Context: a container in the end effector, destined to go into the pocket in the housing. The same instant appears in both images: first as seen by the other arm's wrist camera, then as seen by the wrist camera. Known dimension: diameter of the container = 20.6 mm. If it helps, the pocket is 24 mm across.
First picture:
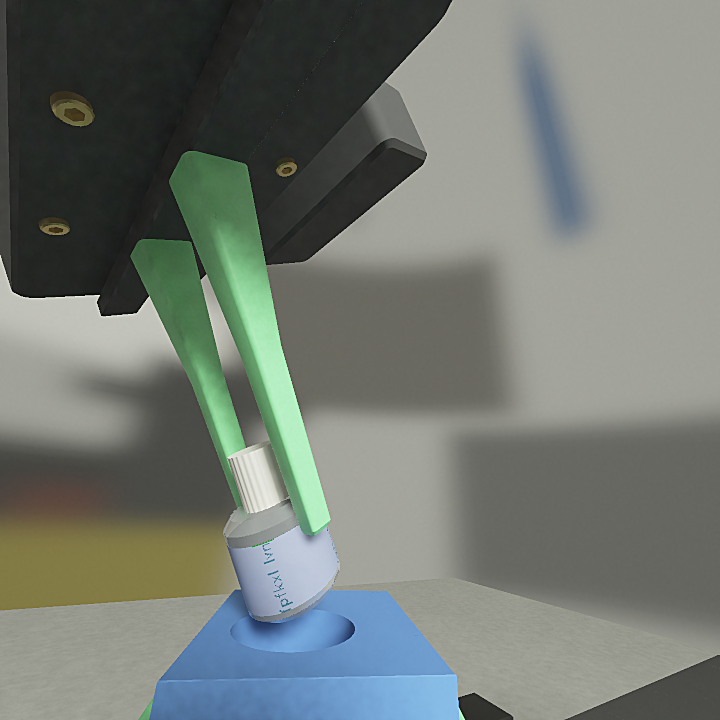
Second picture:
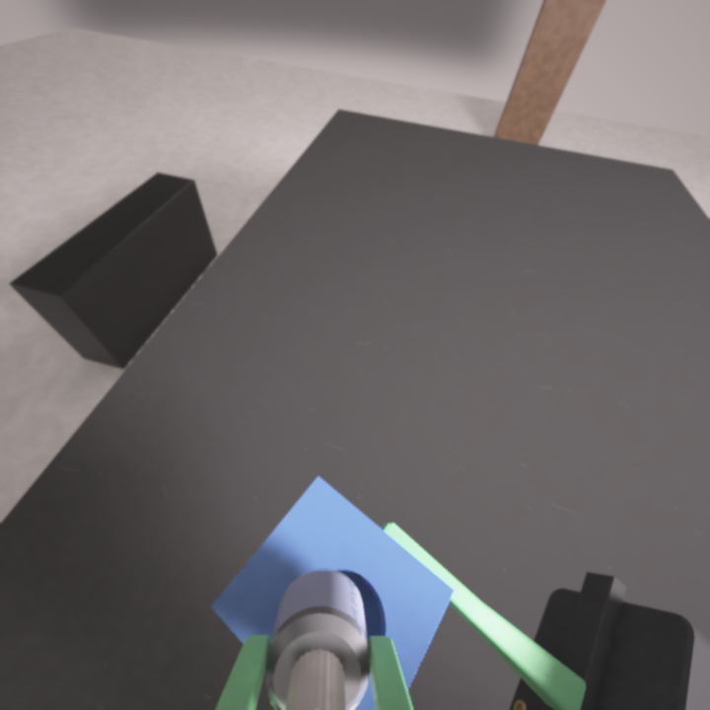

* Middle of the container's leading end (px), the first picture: (298, 591)
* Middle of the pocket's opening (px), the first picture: (294, 626)
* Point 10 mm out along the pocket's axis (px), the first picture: (299, 567)
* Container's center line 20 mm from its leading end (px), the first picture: (269, 504)
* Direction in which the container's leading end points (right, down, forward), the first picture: [0.32, 0.95, -0.02]
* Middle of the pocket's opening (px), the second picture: (339, 624)
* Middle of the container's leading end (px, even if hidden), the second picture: (321, 606)
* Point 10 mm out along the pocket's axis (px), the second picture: (341, 627)
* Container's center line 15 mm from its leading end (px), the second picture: (318, 654)
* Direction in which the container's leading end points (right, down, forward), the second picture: [-0.06, 0.10, 0.99]
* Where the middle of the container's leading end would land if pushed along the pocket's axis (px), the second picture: (321, 606)
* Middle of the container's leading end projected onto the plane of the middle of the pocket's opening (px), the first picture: (296, 616)

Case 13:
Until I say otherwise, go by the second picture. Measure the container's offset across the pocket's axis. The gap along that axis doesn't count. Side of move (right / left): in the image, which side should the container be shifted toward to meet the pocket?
Right

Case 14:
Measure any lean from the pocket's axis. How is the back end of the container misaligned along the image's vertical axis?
Tilted down

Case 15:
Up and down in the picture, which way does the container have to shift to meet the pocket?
Down

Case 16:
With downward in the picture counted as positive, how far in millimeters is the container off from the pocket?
-3.7 mm

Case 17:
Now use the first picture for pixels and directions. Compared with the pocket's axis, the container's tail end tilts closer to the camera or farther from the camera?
Closer

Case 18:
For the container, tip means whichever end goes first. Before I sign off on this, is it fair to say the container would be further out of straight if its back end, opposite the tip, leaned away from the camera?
No
